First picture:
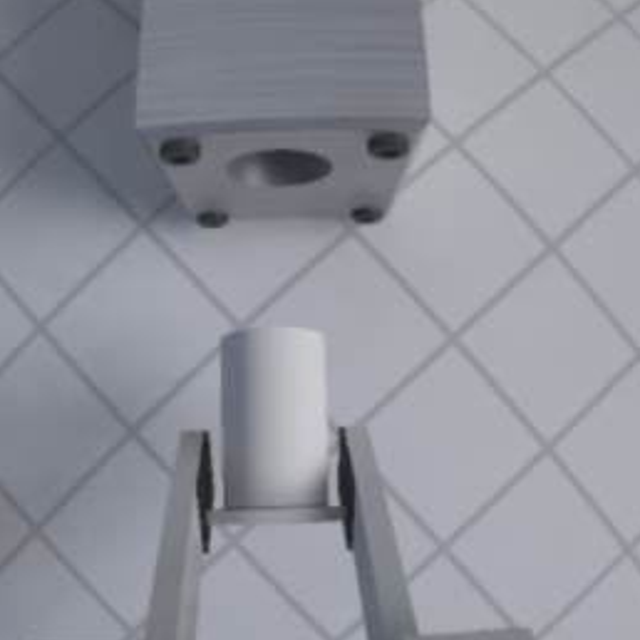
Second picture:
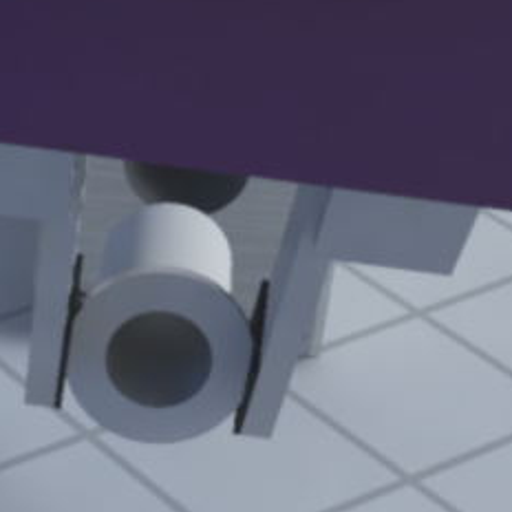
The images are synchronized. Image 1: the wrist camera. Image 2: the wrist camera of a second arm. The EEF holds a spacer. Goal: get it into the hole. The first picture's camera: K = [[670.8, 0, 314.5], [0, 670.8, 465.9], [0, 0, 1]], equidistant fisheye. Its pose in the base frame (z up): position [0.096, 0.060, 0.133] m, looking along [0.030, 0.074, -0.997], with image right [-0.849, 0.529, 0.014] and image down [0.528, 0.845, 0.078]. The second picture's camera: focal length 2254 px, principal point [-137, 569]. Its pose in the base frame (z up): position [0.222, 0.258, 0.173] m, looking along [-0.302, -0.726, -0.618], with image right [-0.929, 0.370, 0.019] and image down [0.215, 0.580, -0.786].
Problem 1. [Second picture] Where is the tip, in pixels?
[166, 263]

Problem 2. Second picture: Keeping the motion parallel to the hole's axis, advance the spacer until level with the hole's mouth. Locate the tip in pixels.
[176, 159]

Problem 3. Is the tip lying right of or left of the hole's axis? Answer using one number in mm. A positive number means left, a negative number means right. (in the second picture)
+1.5

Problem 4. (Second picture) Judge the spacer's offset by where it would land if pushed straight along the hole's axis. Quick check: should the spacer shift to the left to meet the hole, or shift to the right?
It should shift to the right.

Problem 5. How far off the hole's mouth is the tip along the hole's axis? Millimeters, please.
27.8 mm

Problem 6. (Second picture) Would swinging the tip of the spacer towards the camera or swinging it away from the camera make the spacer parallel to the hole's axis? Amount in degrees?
towards, 7°

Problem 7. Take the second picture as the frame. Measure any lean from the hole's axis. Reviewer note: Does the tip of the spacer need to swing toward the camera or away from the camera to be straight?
The tip needs to swing 7° toward the camera.

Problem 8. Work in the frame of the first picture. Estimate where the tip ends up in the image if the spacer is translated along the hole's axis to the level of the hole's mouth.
[269, 169]

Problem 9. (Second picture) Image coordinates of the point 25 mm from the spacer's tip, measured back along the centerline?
[159, 349]

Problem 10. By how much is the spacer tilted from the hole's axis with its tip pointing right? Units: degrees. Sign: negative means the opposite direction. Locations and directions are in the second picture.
0

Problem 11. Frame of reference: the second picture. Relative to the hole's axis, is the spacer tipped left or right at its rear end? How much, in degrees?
0°

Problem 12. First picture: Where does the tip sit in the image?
[272, 339]

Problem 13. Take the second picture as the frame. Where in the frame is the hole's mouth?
[187, 160]

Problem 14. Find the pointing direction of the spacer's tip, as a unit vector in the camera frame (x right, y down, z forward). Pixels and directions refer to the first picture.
[-0.03, -1.00, 0.04]

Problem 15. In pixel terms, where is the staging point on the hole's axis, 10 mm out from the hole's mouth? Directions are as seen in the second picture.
[184, 196]

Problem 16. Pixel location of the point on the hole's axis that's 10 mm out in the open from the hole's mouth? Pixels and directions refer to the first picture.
[279, 228]

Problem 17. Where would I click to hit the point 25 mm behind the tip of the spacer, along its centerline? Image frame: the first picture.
[276, 503]

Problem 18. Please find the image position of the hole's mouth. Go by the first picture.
[279, 169]

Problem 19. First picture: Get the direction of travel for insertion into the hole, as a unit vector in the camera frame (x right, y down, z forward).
[-0.02, -1.00, -0.08]
